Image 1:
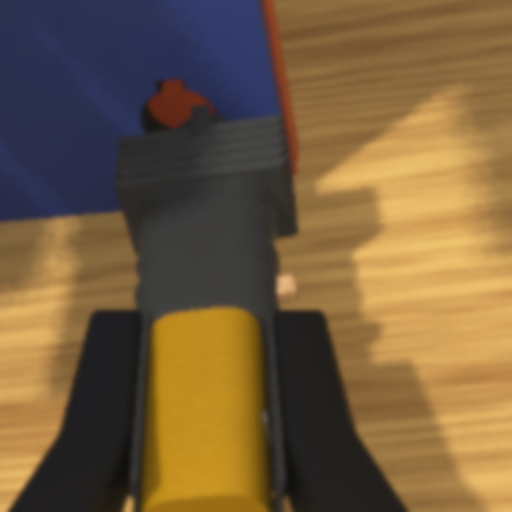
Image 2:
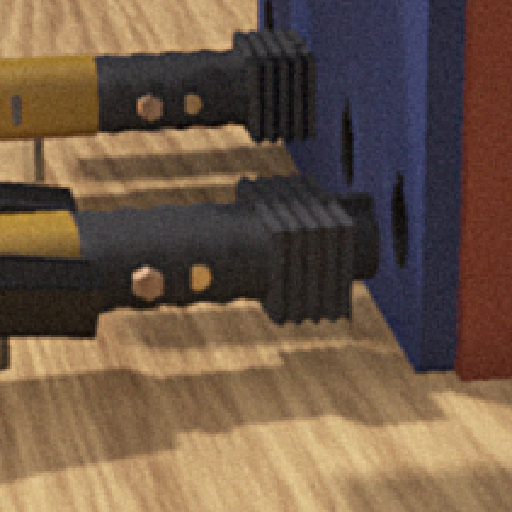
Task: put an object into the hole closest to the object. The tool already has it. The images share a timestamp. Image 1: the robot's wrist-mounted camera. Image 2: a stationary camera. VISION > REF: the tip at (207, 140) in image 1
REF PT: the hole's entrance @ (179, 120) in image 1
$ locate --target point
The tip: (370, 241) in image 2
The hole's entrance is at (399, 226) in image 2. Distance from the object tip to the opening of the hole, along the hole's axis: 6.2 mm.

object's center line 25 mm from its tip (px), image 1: (207, 230)
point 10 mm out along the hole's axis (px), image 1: (174, 154)
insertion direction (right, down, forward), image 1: [0.08, -0.66, 0.75]
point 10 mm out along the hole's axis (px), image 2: (341, 229)
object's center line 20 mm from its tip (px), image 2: (255, 250)
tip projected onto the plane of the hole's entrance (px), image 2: (406, 239)
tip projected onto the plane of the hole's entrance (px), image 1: (210, 119)
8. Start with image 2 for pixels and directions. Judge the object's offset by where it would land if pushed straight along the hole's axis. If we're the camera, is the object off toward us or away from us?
toward us
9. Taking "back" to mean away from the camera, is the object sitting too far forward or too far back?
too far forward
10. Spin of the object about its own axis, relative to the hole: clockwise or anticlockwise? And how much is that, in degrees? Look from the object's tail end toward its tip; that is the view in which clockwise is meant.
clockwise, 1°
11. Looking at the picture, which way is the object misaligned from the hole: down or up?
Down
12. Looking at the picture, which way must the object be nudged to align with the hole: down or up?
Up
